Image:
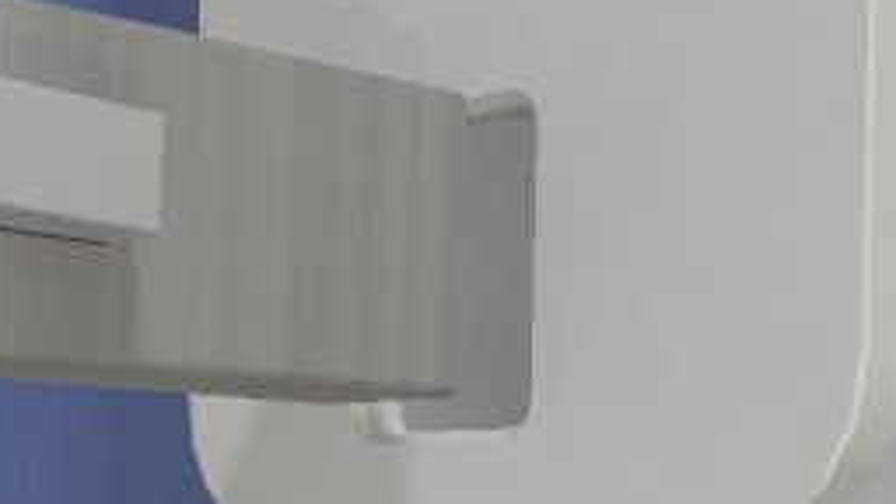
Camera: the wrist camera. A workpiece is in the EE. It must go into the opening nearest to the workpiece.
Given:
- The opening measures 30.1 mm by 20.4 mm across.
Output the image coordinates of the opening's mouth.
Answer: [438, 274]

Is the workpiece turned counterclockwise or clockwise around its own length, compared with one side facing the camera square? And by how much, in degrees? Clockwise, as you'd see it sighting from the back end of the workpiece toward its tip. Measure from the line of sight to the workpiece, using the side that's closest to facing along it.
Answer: counterclockwise, 12°

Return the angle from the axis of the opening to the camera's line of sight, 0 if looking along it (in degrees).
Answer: 44°

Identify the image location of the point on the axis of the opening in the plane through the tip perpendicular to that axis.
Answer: [393, 267]

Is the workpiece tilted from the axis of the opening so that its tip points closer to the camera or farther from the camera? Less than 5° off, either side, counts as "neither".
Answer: neither

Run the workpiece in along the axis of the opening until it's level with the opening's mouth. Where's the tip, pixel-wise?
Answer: [439, 261]

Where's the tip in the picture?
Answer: [393, 254]

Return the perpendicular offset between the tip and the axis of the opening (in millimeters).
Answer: 1.2 mm
